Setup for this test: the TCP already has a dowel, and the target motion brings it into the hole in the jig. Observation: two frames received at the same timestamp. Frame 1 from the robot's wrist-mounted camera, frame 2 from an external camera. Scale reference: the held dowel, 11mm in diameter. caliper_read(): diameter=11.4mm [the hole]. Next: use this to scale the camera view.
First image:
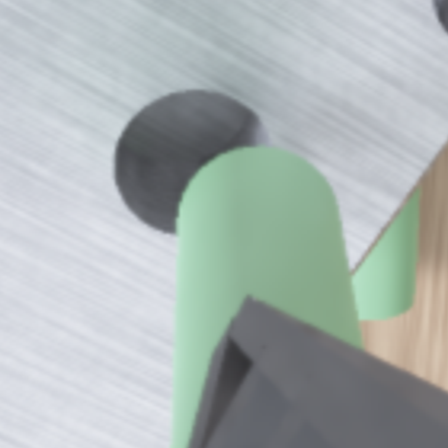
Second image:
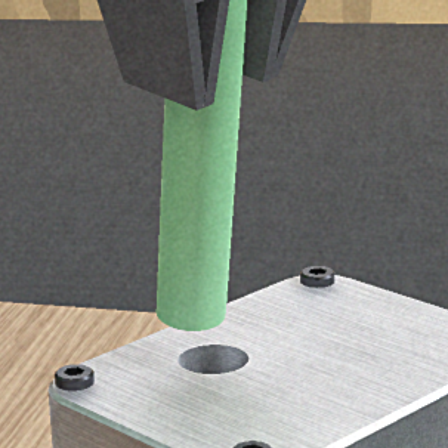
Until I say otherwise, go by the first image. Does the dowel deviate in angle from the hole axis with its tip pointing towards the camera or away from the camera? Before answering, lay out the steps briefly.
If it were straight, the dowel would be seen about 28° from end-on
It's seen about 20° from end-on
Its rear end leans 28 - 20 = 8° towards the camera, so its tip points away from the camera
=> Away
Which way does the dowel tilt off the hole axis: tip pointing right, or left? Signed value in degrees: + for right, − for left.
4
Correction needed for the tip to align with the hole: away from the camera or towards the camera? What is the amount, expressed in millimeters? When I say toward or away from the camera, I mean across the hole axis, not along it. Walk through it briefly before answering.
The first image: tip at (259, 224), hole at (194, 165)
The second image: tip at (190, 313), hole at (213, 359)
Let g be the gap along the axis, d the offset away from the first image's camera, and s the offset to the right in the first image
s ≈ 3.3 mm
In the first image it looks 4.9 mm out along the axis: 0.44 g + 0.9 d - 0.02 s = 4.9
In the second image it looks 7.4 mm out along the axis: 0.91 g + 0.41 d = 7.4
Solving: g = 7.2 mm, d = 2.0 mm
=> 2.0 mm towards
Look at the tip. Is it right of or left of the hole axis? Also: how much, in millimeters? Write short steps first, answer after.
Tip at (259, 224), hole at (194, 165)
Gap along the axis ≈ 7.2 mm
Pushed straight in, it lands at (246, 177)
Its miss has a component of 47.3 px right
Scale that way ≈ 14.19 px/mm
Offset = 47.3 / 14.19 = 3.3 mm
=> 3.3 mm right
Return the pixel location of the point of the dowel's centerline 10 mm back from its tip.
(263, 279)
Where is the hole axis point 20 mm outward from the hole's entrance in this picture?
(227, 304)
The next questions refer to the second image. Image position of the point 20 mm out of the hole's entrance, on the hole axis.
(210, 240)
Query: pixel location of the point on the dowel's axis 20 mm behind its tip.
(197, 199)
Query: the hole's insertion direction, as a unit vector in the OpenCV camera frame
[0.04, 0.90, 0.44]
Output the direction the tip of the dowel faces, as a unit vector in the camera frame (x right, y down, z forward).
[-0.04, 0.83, 0.56]
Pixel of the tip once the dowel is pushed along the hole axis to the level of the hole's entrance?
(192, 354)
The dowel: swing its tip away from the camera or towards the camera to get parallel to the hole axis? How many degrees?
8° towards
